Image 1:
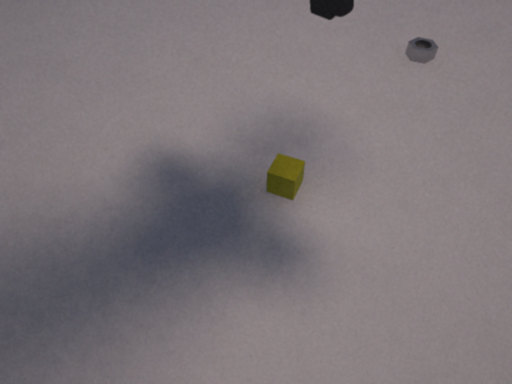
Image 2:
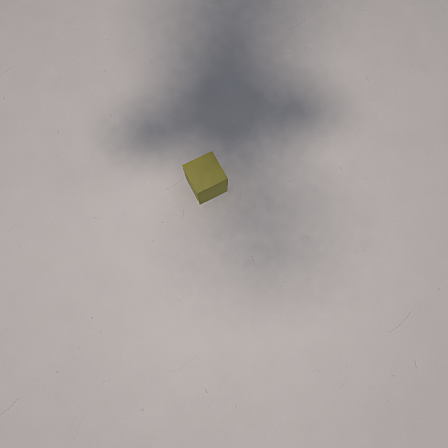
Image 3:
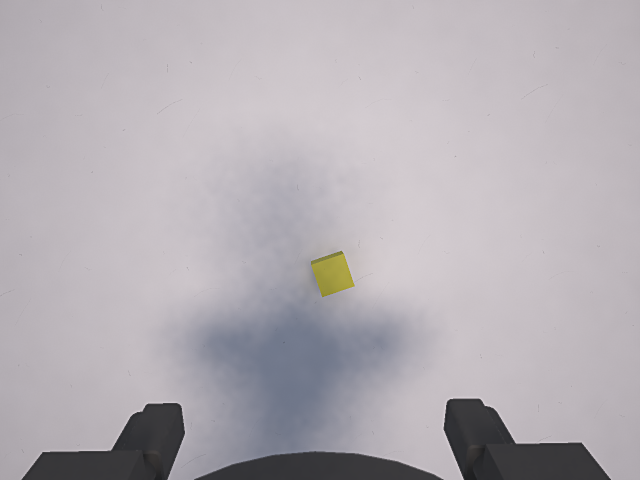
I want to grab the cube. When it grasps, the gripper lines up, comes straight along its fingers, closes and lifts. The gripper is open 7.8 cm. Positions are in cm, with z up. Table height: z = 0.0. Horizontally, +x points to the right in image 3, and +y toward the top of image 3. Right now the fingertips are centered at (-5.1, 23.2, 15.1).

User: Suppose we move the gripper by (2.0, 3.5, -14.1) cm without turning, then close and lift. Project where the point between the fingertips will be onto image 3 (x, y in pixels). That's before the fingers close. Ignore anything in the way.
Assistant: (345, 254)

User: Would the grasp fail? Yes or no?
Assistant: No
